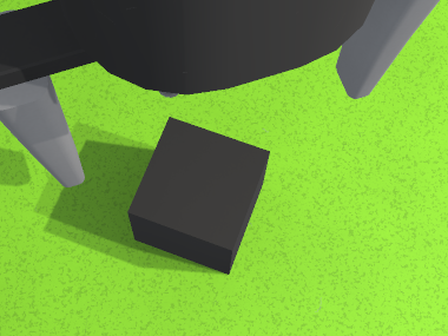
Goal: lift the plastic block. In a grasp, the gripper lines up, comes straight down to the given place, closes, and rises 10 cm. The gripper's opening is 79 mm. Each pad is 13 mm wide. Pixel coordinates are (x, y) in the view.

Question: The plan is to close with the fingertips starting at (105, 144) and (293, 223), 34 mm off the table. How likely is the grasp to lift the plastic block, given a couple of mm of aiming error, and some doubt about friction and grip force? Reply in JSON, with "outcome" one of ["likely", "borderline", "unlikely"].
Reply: {"outcome": "borderline"}
